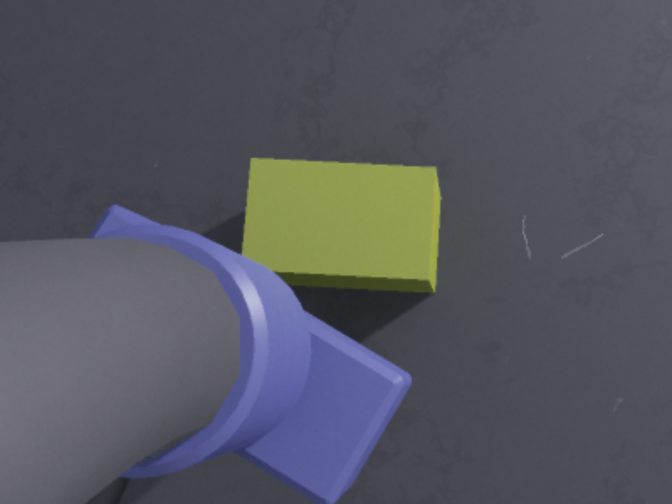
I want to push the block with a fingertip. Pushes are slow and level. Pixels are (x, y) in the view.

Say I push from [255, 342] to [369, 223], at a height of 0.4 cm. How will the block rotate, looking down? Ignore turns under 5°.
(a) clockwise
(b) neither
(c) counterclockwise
a
